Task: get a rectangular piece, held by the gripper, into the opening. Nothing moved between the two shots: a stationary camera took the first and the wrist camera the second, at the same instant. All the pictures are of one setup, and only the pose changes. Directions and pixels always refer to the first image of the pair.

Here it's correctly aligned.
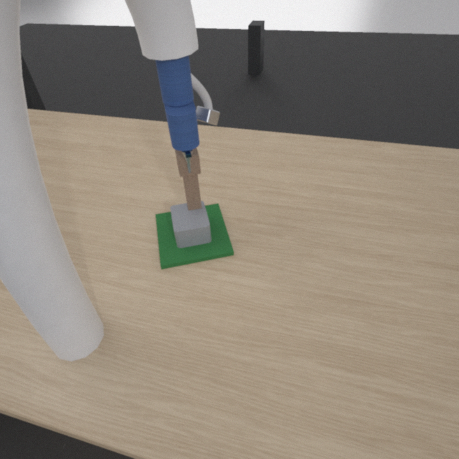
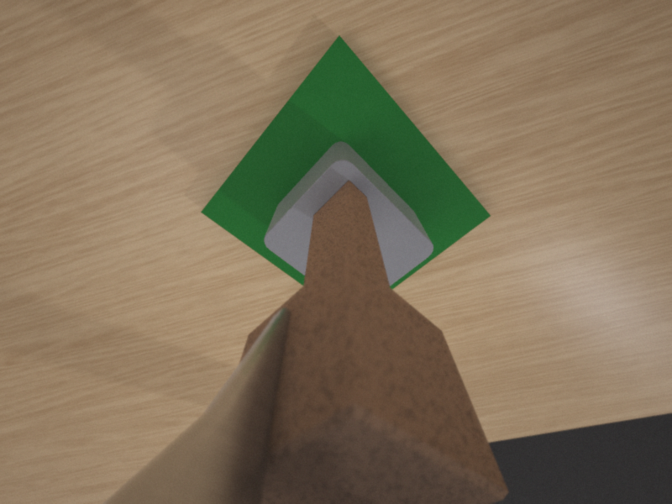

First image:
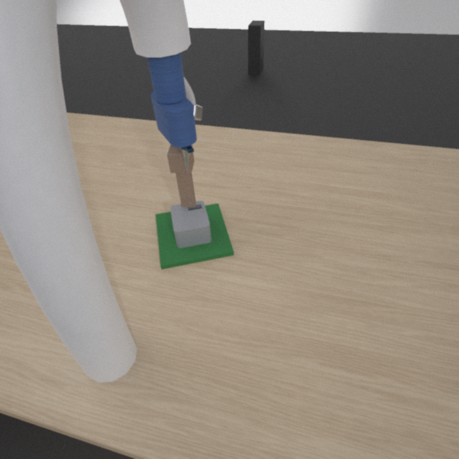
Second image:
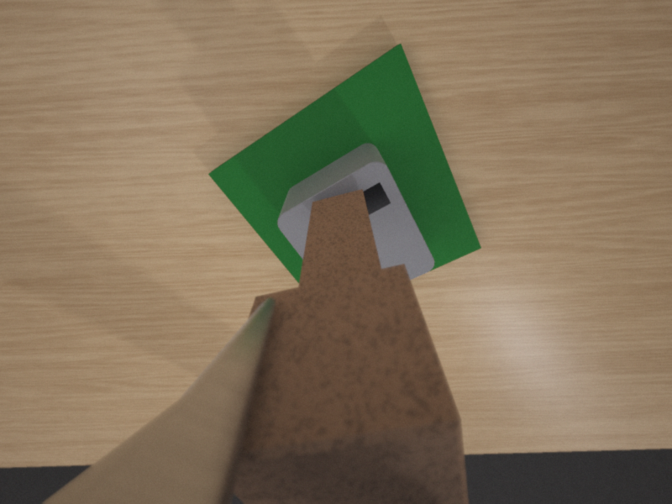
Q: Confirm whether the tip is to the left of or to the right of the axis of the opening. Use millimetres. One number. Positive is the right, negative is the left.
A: -10.4
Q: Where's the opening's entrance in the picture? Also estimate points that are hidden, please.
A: [194, 207]

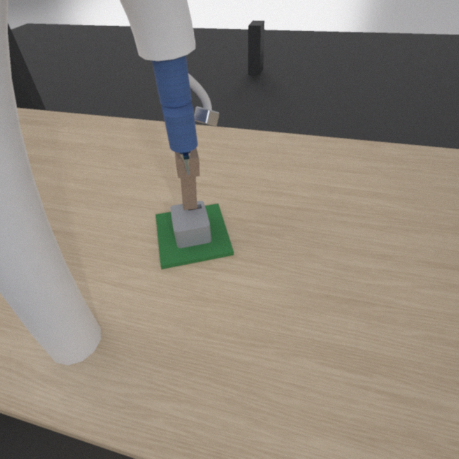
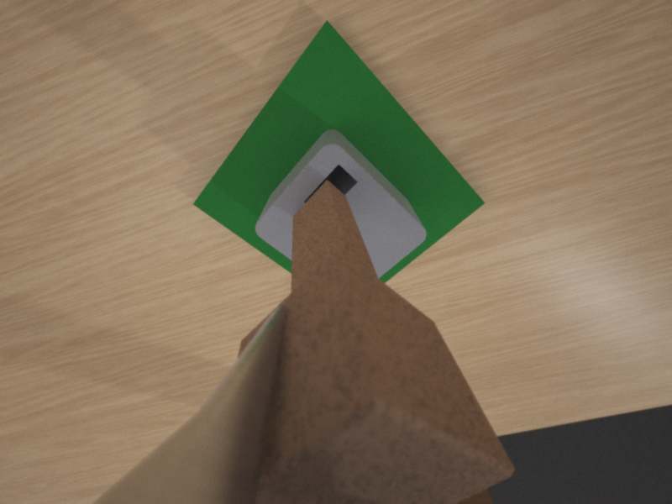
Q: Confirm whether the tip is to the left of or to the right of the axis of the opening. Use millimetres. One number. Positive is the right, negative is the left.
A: -8.8
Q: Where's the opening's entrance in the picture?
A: [194, 207]

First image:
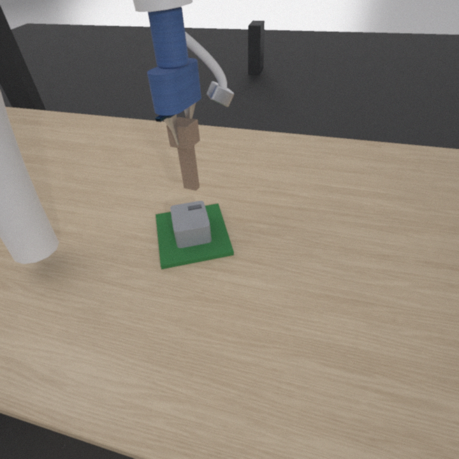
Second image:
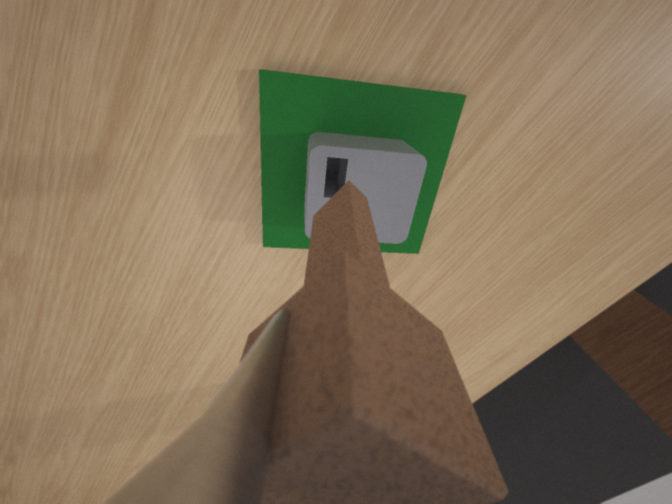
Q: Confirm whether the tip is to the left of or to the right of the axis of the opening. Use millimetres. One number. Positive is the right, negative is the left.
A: 0.0
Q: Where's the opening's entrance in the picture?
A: [194, 207]

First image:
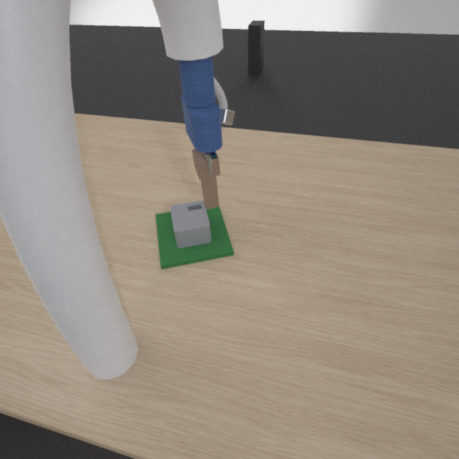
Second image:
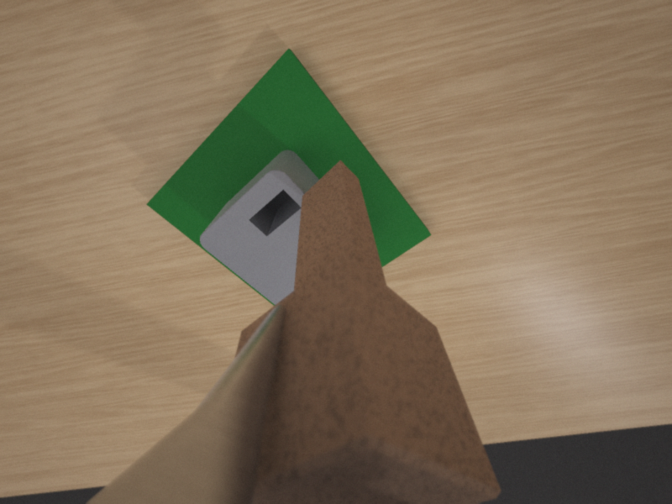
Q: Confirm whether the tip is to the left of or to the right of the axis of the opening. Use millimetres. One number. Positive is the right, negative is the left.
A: 33.0
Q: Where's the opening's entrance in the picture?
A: [194, 207]

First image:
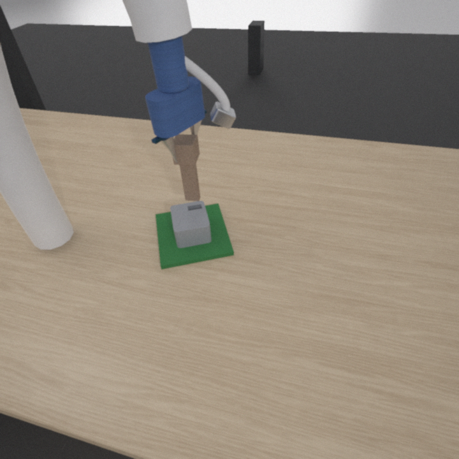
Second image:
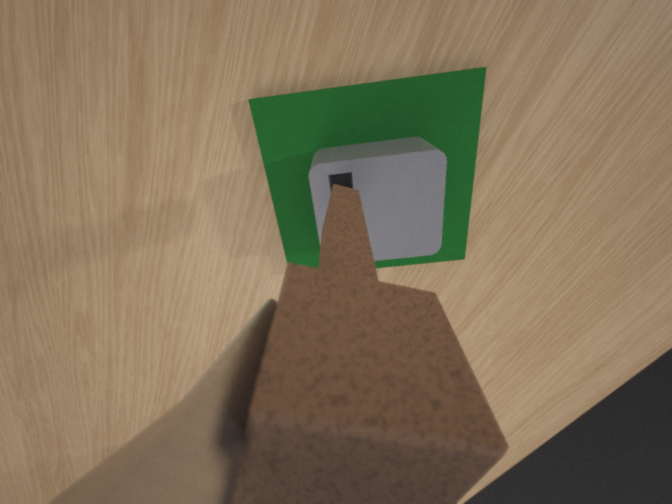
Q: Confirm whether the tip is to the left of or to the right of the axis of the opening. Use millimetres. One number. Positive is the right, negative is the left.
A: -0.8
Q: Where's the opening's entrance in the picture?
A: [194, 207]
